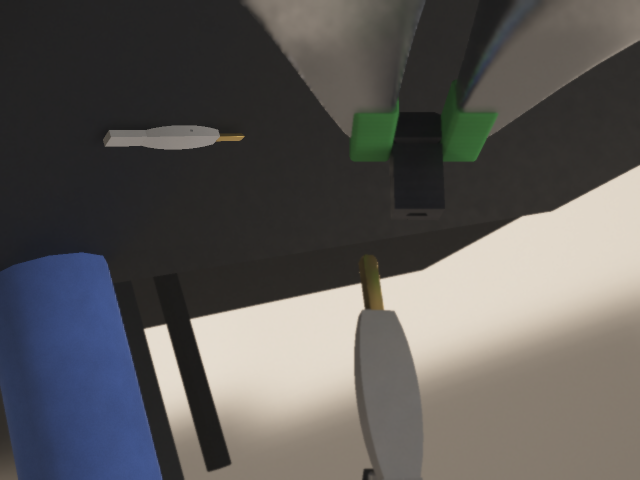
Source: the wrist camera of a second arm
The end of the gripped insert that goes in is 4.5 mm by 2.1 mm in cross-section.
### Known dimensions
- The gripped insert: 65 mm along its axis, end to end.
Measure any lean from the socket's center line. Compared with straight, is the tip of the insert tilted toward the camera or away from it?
The tip is tilted 18° away from the camera.

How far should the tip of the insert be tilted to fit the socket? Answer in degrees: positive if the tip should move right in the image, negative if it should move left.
+7°

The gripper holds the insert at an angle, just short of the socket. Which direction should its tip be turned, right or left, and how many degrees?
Right, 7 degrees

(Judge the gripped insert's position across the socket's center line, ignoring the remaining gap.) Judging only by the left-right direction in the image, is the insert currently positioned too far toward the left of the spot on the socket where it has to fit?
Yes

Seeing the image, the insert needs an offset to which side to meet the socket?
The right

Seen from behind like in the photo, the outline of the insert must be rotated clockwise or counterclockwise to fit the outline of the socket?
counterclockwise

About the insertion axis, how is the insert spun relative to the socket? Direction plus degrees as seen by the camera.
CW 13°
